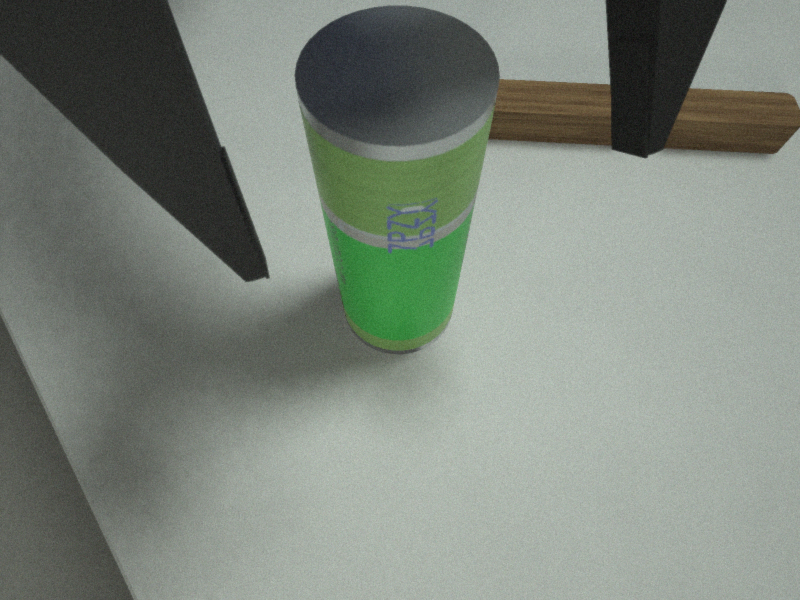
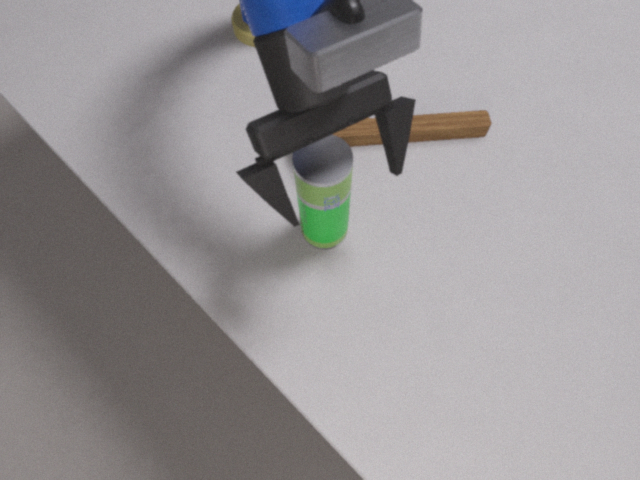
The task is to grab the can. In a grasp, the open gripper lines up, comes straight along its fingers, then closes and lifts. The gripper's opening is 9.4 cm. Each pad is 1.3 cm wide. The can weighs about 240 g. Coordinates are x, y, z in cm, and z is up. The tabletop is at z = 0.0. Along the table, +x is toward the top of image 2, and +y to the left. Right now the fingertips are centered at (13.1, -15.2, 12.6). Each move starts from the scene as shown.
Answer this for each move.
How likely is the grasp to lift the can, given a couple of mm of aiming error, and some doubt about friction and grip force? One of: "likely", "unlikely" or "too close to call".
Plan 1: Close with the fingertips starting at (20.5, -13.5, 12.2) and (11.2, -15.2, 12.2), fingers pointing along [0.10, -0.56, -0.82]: likely
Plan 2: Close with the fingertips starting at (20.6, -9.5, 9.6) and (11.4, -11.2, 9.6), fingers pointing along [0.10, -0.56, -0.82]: unlikely
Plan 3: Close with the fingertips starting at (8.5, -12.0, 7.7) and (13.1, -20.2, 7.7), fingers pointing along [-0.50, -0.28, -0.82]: unlikely
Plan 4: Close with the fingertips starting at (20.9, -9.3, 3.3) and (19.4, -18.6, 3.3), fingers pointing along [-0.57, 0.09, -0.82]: unlikely
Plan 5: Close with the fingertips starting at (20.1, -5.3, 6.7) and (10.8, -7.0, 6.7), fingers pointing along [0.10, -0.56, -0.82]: unlikely
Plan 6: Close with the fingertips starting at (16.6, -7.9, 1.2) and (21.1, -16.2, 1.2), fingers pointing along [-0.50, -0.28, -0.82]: unlikely
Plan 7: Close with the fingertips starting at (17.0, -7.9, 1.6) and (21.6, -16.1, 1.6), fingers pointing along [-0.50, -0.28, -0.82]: unlikely
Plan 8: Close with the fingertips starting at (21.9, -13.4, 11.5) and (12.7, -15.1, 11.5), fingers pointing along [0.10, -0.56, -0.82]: likely
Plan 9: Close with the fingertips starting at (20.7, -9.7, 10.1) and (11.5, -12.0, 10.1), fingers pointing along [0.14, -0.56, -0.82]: unlikely
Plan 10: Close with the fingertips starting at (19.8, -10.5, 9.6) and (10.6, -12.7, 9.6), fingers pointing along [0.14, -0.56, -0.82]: too close to call
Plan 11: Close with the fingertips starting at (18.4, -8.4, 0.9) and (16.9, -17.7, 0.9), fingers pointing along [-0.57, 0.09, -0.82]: likely
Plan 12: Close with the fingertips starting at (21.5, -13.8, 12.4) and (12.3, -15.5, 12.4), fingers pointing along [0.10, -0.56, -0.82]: likely
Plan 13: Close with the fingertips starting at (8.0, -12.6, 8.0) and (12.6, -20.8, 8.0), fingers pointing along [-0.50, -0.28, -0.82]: unlikely
